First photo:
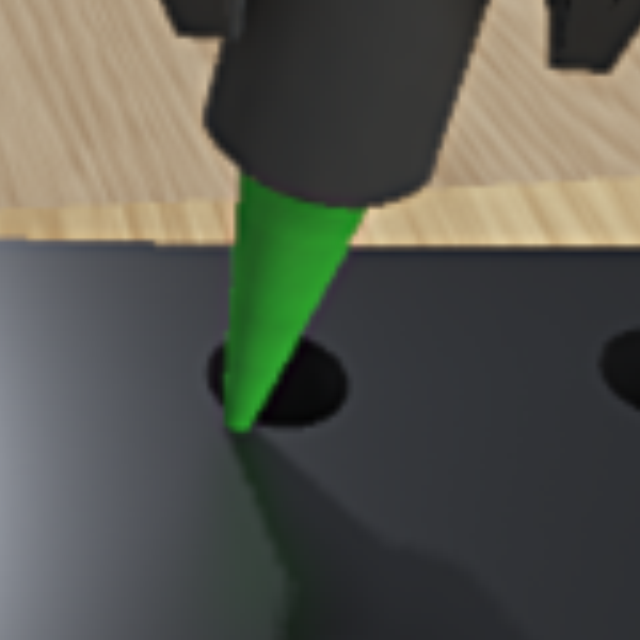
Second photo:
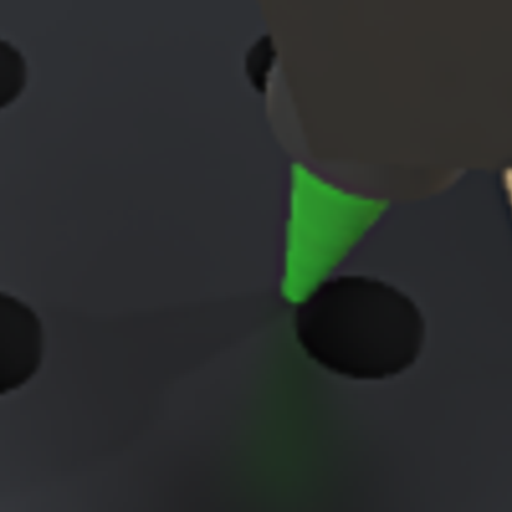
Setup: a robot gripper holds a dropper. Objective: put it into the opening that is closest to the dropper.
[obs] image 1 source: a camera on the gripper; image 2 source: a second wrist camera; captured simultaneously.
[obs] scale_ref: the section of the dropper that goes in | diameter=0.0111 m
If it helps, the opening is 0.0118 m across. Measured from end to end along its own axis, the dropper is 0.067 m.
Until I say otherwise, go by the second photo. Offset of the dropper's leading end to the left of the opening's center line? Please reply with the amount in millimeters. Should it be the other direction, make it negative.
6
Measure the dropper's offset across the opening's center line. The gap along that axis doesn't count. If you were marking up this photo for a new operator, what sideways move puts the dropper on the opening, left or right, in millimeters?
Right, 6 mm
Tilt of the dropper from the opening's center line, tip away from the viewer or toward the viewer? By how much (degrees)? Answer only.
away, 5.5°
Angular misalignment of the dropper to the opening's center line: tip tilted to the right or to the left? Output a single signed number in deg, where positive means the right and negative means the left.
-7.6
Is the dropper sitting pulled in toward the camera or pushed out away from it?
Pushed out away from the camera, 2 mm.
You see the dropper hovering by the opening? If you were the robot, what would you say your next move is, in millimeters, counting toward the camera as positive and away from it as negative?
+2 mm
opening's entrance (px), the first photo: (277,378)
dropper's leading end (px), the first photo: (236,420)
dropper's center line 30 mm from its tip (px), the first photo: (332,92)
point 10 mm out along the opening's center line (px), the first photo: (293,285)
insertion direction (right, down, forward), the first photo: [-0.17, 0.84, 0.52]
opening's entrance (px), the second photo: (360,326)
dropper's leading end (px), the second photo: (296,292)
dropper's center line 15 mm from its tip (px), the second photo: (337,195)
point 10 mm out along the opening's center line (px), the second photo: (376,252)
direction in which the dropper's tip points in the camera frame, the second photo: [-0.29, 0.62, 0.72]
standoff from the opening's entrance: 0 mm
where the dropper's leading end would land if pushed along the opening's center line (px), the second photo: (296,294)
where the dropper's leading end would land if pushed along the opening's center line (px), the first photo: (236,423)
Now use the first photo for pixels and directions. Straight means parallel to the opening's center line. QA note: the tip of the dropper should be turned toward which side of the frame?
Right
